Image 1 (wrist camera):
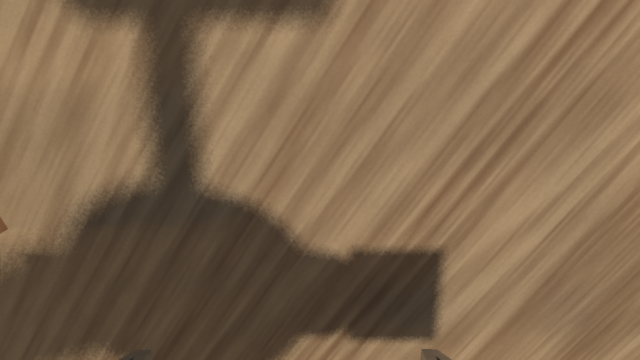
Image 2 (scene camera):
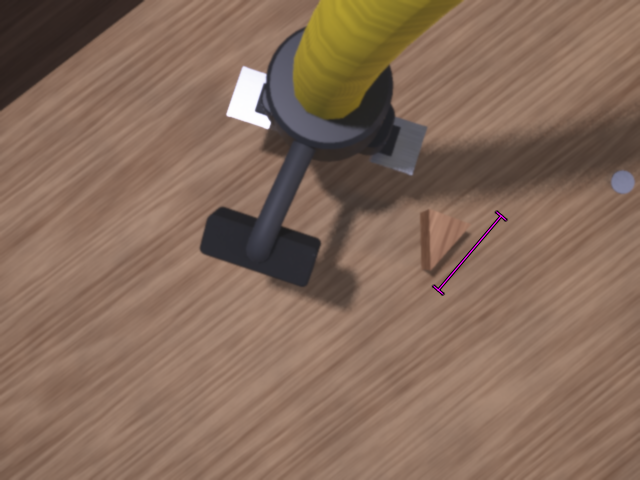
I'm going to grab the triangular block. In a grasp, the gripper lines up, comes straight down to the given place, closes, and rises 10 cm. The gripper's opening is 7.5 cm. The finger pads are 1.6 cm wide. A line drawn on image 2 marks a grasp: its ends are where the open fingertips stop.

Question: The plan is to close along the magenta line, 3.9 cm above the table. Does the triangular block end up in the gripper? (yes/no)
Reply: no
